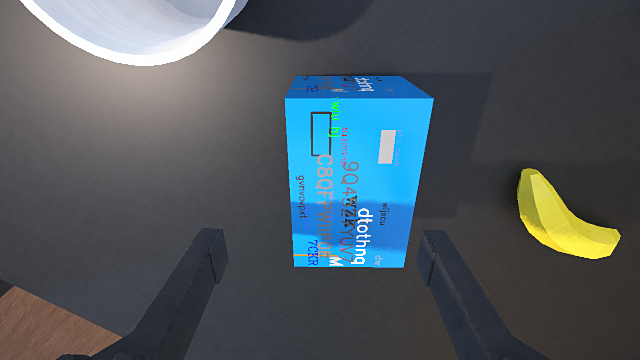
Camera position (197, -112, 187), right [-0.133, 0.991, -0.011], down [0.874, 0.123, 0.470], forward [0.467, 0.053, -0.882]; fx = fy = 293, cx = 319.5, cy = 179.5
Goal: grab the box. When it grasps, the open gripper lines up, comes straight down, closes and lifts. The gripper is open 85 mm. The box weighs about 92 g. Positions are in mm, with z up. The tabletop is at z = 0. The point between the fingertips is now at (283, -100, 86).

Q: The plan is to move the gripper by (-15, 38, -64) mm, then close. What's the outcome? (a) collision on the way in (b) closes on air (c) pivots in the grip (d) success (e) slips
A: a
